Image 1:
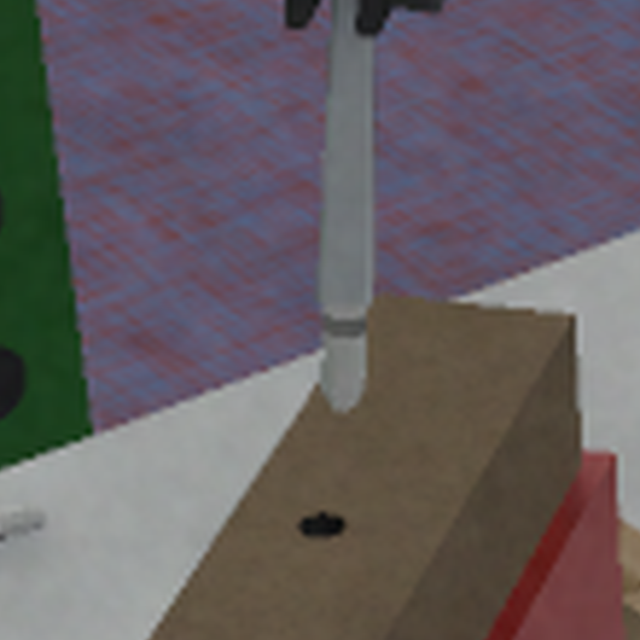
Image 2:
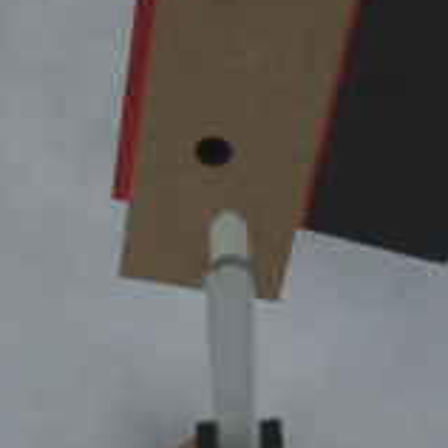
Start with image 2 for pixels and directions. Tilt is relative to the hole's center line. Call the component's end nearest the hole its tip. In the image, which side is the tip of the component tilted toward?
Left
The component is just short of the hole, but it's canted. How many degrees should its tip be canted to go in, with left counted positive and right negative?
-6.0°
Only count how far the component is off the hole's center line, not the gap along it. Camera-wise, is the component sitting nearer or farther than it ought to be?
nearer
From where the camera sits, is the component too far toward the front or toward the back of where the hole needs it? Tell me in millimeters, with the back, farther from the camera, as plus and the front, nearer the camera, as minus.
-1.2 mm
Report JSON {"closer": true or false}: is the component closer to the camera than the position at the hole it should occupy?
{"closer": true}
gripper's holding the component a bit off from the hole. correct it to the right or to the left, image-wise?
to the left
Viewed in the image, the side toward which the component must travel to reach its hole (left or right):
Left
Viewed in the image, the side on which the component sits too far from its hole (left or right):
Right
